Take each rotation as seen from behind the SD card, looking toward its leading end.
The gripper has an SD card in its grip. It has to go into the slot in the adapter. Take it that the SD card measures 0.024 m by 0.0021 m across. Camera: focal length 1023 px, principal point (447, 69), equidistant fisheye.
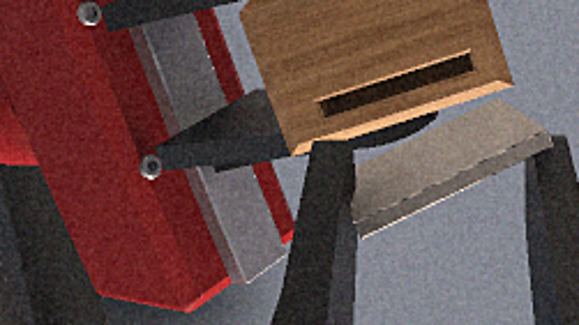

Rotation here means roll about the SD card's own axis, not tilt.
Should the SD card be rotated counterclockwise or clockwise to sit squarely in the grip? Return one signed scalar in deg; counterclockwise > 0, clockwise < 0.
-24
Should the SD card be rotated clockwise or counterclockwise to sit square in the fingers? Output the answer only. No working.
clockwise
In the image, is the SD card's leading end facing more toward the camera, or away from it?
away
